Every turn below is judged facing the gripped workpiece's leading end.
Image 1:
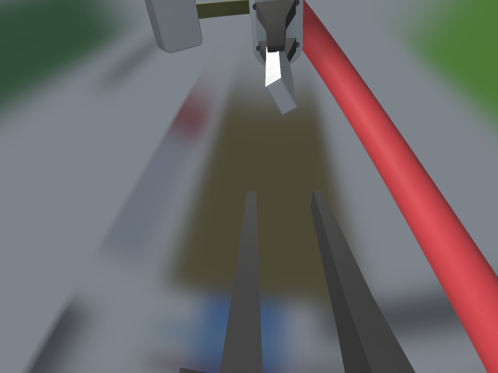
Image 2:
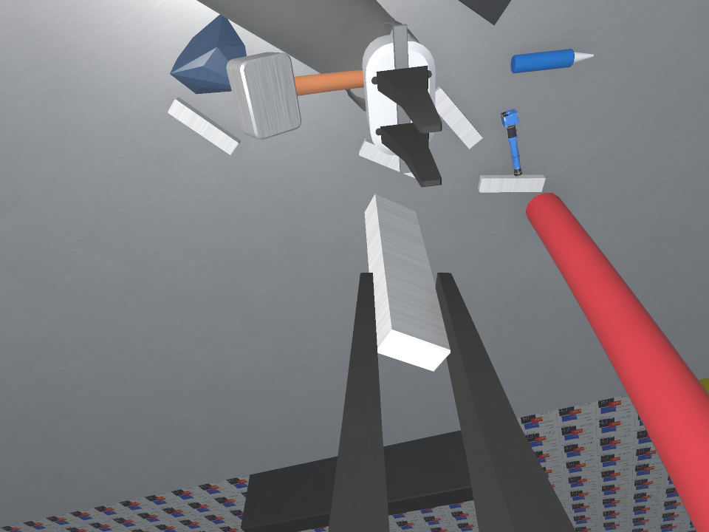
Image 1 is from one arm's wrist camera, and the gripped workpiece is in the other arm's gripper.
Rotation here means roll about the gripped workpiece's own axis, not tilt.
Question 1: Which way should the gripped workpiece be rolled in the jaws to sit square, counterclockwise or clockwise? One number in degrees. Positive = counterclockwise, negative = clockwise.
-26

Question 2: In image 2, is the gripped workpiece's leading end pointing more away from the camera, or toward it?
Away

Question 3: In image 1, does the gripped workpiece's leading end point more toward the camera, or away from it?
Toward
